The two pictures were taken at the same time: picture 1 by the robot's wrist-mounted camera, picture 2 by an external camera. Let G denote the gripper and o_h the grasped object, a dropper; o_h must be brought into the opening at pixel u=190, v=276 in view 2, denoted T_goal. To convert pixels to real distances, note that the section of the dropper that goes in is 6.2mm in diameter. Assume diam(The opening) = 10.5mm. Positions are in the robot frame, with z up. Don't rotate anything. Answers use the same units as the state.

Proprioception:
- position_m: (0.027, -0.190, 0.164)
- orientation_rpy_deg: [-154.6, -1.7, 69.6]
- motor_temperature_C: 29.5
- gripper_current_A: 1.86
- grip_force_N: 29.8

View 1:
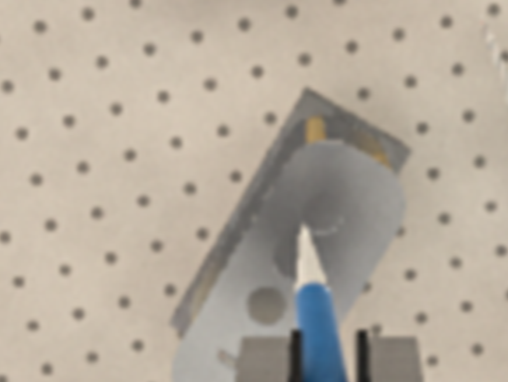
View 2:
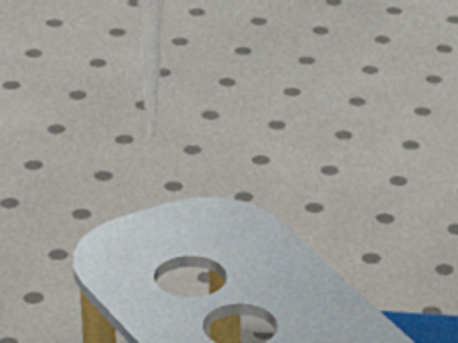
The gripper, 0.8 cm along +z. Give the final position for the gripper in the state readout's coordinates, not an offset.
(0.027, -0.190, 0.172)
